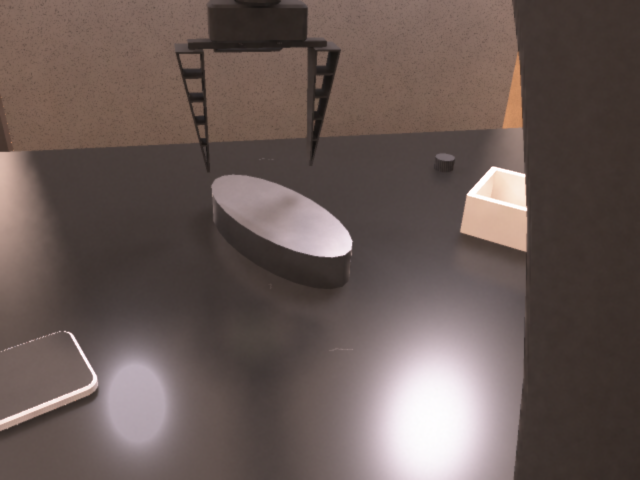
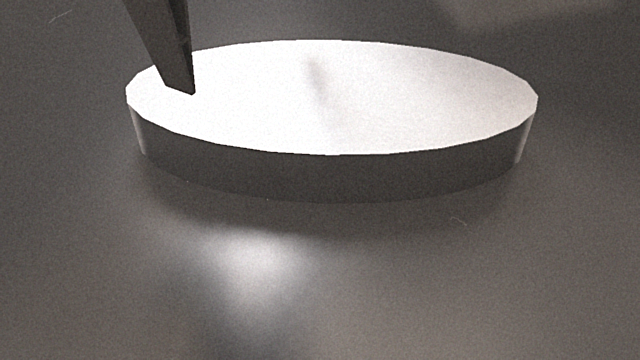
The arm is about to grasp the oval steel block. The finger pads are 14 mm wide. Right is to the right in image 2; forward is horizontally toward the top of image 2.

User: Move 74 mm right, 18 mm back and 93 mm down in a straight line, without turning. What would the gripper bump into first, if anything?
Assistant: The oval steel block
